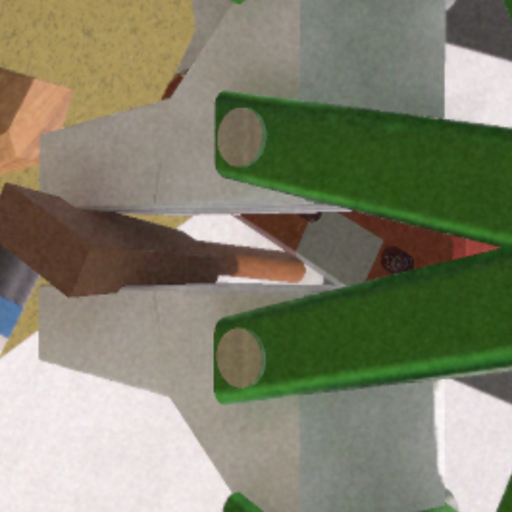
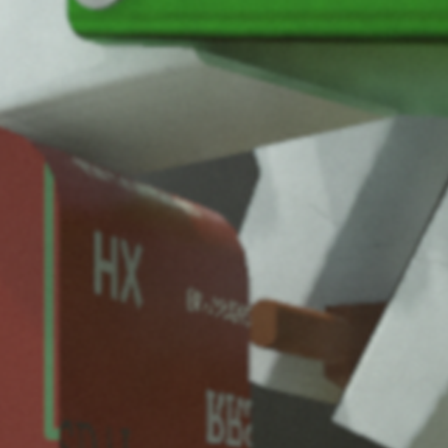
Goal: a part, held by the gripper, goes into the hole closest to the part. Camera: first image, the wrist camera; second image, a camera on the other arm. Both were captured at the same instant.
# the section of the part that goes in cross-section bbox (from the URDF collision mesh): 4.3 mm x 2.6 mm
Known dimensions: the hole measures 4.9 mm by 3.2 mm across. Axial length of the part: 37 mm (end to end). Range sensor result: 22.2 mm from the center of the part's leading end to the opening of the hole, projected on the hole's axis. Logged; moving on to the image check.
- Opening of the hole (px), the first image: [397, 262]
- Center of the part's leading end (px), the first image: [290, 267]
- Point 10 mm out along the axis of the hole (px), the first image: [347, 260]
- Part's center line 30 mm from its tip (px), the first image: [92, 244]
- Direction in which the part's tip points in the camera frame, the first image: [0.71, 0.08, 0.70]
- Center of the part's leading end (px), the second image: [262, 322]
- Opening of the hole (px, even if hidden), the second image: [147, 312]
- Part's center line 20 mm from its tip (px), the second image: [359, 346]
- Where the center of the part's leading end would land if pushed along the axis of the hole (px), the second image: [145, 288]
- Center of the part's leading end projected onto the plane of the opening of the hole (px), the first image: [408, 270]

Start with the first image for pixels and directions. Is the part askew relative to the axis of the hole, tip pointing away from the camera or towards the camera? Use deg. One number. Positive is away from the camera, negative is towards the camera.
1.8

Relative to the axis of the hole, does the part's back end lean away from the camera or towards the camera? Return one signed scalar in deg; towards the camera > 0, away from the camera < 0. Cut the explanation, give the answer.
1.8

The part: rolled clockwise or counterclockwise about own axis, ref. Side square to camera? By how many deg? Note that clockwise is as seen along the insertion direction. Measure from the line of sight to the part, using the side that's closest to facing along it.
Clockwise, 21.9°

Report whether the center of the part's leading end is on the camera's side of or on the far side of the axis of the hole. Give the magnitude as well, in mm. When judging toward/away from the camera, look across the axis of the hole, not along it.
Camera's side, 2 mm

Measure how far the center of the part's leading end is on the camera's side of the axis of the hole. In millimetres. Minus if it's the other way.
2

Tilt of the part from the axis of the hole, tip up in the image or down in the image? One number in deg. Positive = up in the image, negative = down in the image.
-3.0

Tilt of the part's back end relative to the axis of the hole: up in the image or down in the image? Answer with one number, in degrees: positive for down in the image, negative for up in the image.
-3.0

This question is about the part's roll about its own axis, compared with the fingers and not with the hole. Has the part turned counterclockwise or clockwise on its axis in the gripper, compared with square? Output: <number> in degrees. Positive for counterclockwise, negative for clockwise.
-26.6
